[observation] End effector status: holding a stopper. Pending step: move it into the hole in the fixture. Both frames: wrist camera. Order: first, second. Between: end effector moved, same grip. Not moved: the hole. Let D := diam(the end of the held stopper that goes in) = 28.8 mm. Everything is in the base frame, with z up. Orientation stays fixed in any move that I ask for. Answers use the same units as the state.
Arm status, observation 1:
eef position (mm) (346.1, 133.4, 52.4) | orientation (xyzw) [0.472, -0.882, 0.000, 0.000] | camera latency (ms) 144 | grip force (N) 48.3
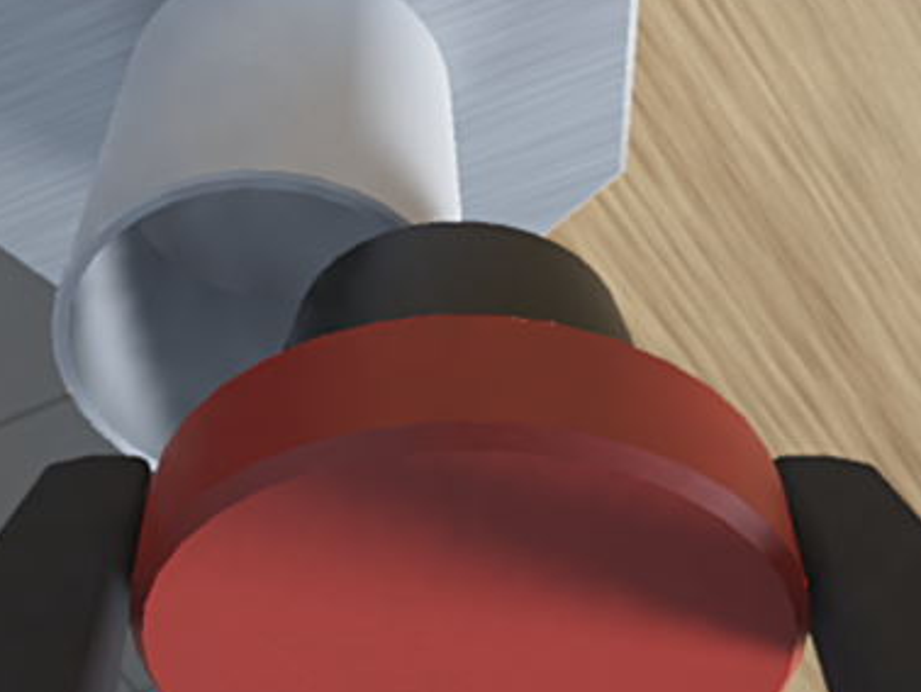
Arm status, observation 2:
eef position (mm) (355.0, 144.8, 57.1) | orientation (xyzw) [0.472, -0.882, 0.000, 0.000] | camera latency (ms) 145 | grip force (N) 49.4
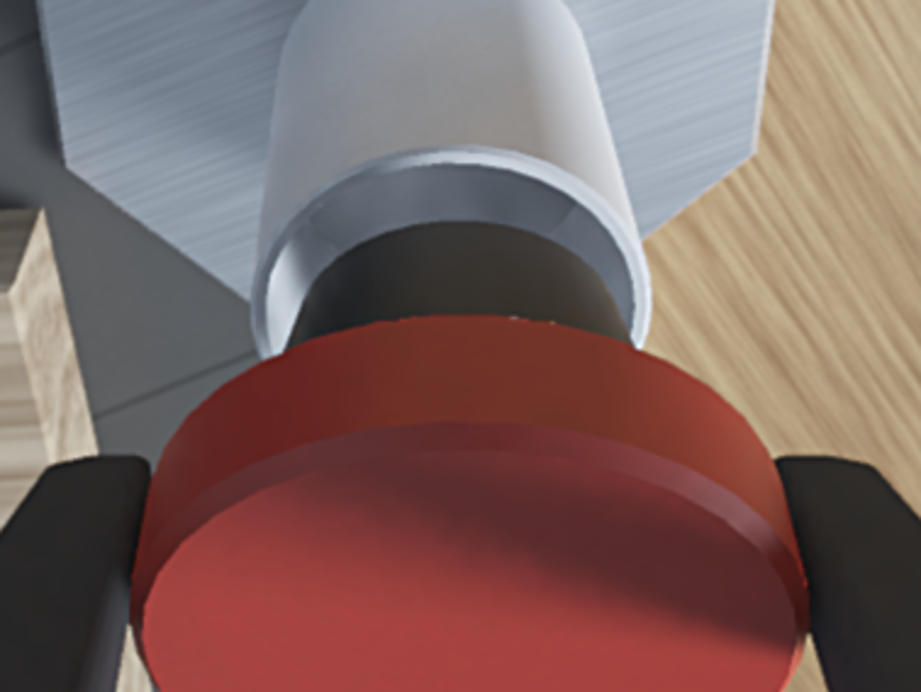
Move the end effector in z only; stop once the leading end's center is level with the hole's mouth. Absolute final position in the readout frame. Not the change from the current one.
(355.0, 144.8, 50.5)
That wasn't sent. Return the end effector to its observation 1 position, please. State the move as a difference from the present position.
(-8.9, -11.4, -4.7)
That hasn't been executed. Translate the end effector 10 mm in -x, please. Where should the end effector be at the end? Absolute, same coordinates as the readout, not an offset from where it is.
(345.0, 144.8, 57.1)
